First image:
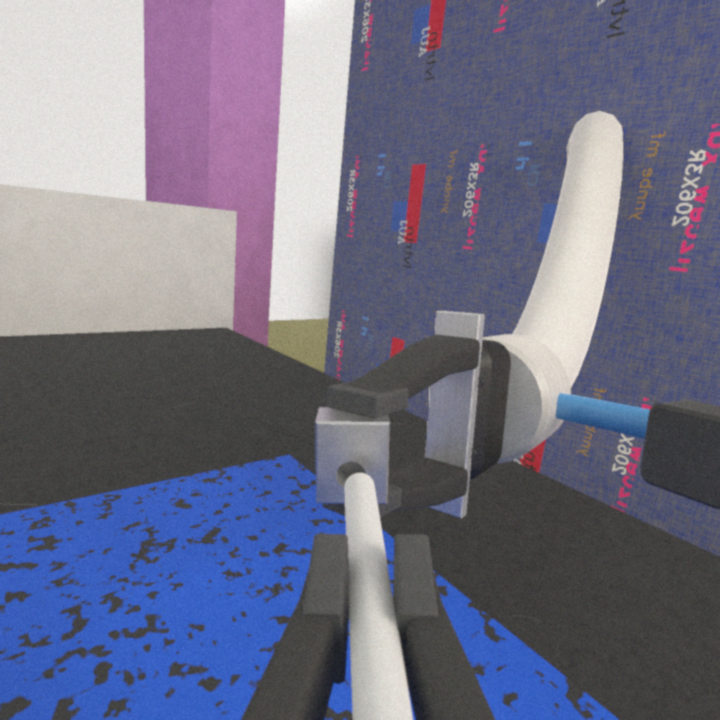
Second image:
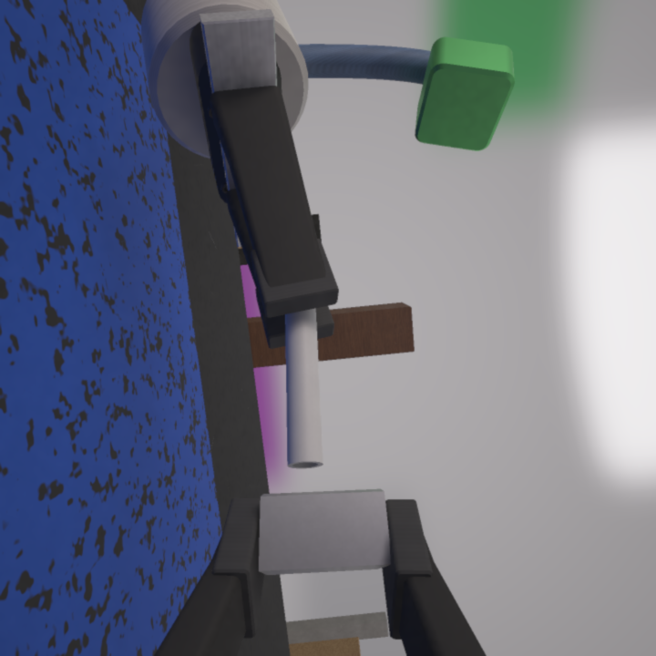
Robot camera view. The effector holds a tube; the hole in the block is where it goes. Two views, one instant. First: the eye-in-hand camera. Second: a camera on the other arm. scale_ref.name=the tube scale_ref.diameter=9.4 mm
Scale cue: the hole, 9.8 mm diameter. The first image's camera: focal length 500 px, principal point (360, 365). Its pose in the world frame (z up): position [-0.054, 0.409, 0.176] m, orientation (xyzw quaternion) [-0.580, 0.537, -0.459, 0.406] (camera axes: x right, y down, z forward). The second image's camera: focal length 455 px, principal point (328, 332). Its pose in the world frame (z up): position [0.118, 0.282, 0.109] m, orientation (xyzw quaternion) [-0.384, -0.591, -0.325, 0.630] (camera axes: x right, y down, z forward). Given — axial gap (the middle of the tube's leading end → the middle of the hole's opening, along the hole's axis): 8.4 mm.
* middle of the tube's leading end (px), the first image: (359, 486)
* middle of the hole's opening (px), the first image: (351, 475)
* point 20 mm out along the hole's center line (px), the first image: (350, 504)
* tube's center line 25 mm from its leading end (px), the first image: (363, 529)
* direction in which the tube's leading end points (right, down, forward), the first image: [-0.05, -0.22, 0.97]
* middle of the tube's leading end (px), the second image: (305, 465)
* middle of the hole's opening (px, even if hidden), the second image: (306, 500)
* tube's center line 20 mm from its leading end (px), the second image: (303, 392)
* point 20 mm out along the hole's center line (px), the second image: (304, 425)
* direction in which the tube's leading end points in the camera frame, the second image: [0.05, 0.89, -0.46]
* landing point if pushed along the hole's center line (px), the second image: (306, 498)
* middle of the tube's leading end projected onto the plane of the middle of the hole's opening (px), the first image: (359, 475)
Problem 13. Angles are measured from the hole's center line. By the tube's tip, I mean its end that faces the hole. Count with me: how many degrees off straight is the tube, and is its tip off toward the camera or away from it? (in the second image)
3 degrees, away from the camera.
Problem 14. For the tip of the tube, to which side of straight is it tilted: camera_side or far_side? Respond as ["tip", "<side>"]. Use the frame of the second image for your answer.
["tip", "far_side"]
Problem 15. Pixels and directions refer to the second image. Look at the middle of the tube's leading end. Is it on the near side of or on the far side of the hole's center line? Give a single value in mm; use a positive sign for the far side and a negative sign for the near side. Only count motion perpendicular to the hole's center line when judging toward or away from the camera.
-3
